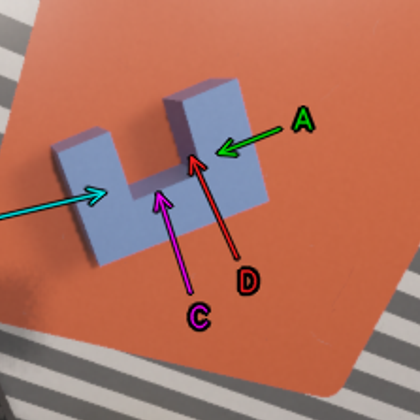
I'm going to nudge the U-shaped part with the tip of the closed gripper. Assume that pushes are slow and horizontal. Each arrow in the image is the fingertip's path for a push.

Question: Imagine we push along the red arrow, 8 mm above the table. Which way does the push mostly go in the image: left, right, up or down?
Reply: up

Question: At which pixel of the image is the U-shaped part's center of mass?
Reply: (157, 179)

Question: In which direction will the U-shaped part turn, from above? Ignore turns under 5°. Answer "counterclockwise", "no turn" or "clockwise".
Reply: counterclockwise
